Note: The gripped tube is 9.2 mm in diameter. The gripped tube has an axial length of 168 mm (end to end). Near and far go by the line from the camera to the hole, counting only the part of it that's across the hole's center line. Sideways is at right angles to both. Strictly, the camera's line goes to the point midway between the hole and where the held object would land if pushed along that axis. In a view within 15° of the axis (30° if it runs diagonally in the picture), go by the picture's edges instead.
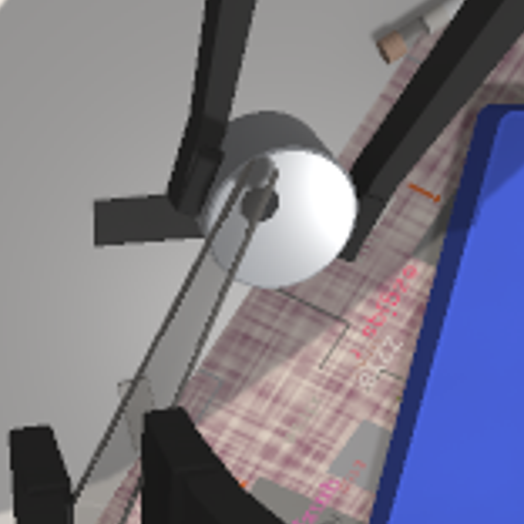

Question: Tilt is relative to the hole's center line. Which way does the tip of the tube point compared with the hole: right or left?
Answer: Right
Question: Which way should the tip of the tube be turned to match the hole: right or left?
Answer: Left
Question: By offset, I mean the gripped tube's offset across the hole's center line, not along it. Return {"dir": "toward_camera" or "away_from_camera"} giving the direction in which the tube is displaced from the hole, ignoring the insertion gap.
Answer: {"dir": "toward_camera"}
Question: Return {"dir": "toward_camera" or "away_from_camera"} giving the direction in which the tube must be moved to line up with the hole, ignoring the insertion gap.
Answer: {"dir": "away_from_camera"}
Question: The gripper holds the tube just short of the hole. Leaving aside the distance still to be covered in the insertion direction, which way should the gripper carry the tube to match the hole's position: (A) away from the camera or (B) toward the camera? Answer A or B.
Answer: A
